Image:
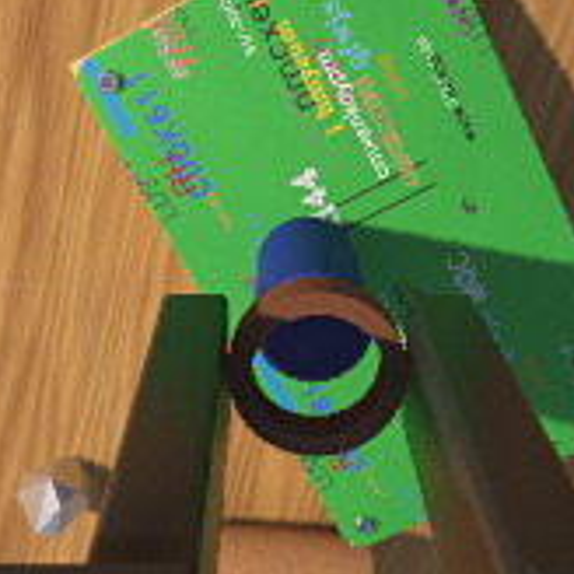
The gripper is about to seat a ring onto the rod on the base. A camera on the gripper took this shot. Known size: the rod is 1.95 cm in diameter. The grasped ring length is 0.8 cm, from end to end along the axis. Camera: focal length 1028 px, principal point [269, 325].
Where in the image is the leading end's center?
[315, 357]
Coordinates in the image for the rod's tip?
[314, 331]
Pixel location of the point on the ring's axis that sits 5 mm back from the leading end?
[317, 369]
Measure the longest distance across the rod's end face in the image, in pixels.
102 px
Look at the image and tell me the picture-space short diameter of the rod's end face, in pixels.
94 px
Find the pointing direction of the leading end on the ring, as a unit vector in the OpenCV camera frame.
[0.00, -0.36, 0.93]
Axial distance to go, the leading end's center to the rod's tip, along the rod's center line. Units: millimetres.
1 mm
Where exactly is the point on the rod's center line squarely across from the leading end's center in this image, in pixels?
[314, 334]
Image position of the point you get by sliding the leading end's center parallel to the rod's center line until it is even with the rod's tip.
[315, 355]
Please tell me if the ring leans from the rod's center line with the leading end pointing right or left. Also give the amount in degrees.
0 deg
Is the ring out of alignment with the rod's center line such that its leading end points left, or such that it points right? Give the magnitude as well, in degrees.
0 deg
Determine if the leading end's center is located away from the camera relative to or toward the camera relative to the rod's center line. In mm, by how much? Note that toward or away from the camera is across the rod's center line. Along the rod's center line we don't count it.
Away, 4 mm
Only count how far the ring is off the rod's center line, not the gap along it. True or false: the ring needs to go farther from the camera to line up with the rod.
False
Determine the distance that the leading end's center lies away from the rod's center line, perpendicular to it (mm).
4 mm
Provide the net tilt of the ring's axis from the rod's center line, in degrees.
0 deg
